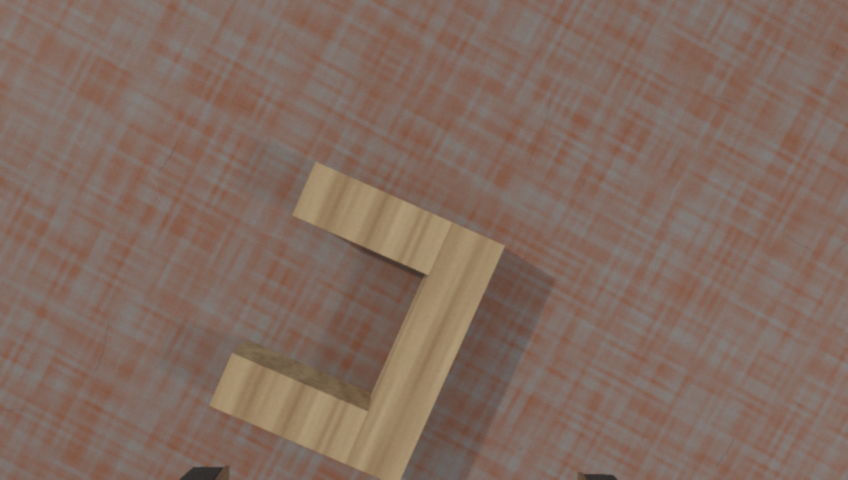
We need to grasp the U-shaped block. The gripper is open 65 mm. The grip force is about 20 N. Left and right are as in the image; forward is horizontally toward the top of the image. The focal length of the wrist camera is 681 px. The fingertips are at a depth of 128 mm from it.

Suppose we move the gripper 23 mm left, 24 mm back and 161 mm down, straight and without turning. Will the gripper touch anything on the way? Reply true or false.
true
